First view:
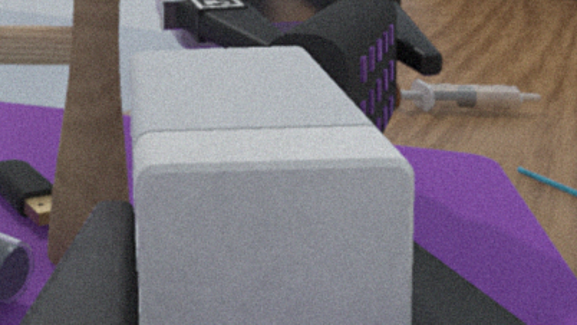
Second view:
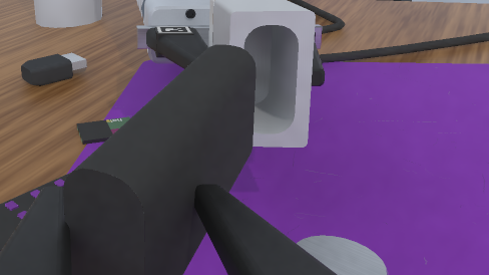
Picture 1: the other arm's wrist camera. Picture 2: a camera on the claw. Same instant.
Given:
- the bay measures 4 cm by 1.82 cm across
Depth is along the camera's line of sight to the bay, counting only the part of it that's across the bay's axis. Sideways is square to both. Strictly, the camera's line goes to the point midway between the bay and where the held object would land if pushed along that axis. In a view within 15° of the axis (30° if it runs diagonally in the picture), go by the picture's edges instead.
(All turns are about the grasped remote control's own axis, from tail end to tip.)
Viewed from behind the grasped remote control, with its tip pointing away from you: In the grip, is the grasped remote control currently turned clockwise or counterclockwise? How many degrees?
counterclockwise, 2°
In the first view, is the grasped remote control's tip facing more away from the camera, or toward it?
toward
